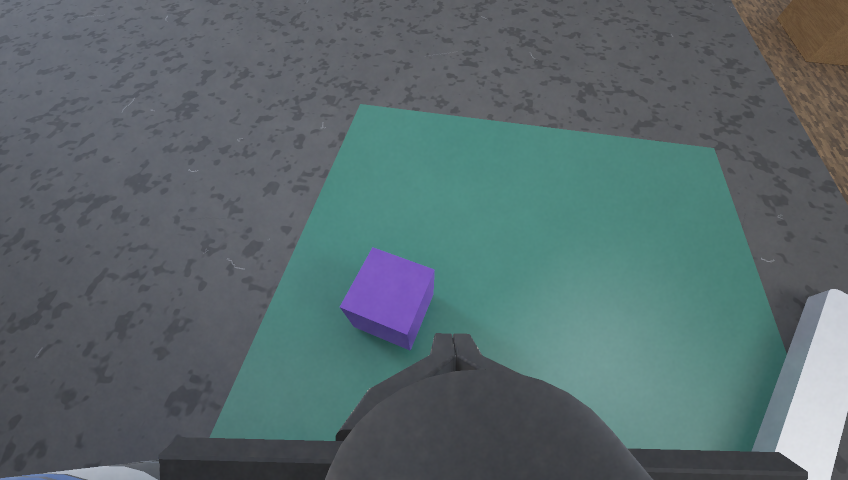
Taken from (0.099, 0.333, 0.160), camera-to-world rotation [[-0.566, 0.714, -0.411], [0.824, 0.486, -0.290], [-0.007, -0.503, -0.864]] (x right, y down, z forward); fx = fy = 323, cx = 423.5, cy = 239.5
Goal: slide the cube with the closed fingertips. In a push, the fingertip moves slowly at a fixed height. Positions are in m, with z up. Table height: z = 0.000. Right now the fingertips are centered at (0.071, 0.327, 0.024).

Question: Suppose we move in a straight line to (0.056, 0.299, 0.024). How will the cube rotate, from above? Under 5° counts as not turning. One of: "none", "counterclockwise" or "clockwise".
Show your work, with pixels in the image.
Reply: The push goes from (452, 351) to (416, 288).
In the image, it goes mostly up.
The center of mass is at (391, 300). Projected to the push's height, it's at (390, 293).
The push's line passes right of the center of mass.
Pushing up, right of the center of mass, turns it counterclockwise.
Answer: counterclockwise
